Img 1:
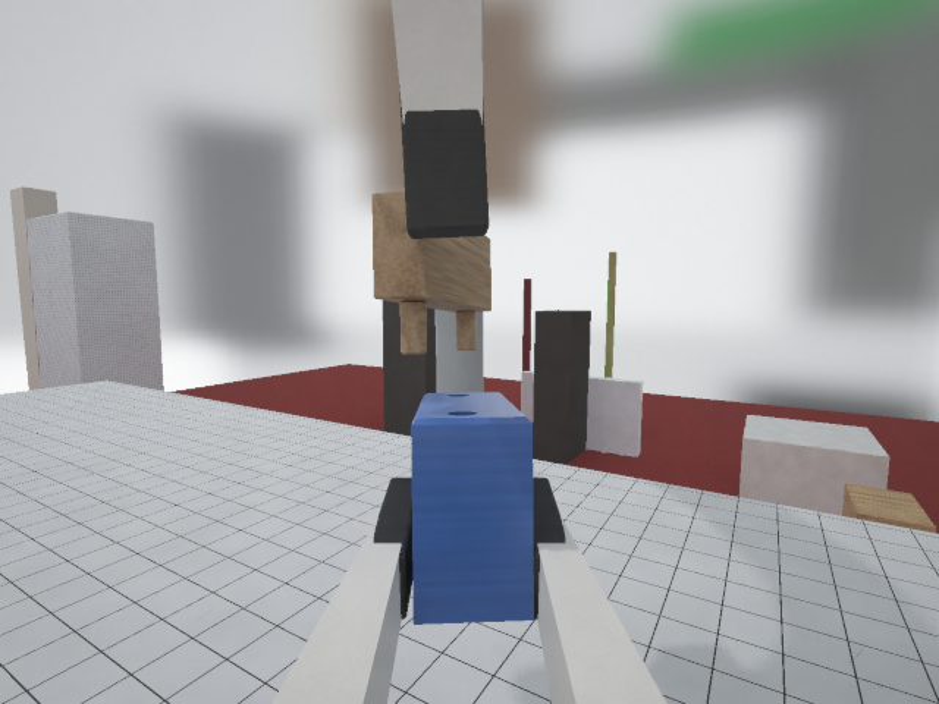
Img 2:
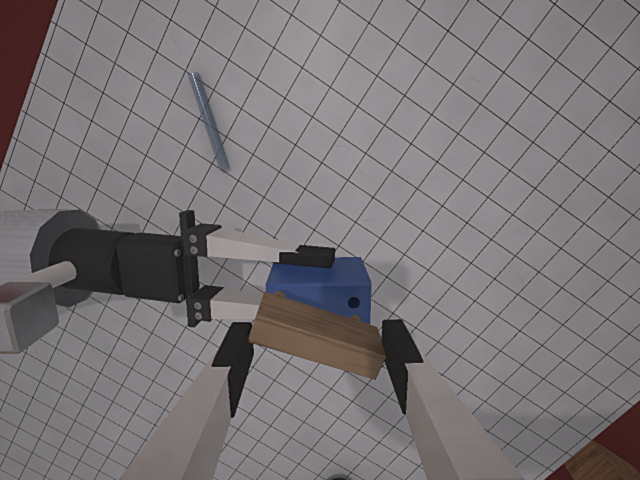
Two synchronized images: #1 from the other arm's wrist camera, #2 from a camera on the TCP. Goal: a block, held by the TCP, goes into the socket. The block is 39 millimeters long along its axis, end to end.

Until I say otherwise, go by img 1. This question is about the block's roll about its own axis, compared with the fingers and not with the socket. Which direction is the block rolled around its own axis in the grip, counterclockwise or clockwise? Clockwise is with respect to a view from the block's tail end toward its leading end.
Clockwise
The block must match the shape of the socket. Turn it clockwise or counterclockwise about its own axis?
Counterclockwise
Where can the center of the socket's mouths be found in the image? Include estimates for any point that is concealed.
(459, 403)
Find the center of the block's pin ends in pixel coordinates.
(443, 352)
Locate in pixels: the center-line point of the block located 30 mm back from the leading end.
(442, 249)
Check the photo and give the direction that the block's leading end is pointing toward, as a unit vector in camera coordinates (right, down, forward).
[0.01, 1.00, 0.02]
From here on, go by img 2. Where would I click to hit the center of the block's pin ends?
(317, 308)
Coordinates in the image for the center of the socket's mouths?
(317, 303)
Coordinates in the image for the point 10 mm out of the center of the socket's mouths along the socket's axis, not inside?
(317, 311)
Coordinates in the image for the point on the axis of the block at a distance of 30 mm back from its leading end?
(317, 338)
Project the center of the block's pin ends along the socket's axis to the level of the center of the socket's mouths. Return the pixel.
(317, 296)
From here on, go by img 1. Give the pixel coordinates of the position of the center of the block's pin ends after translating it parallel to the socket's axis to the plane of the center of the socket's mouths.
(444, 403)
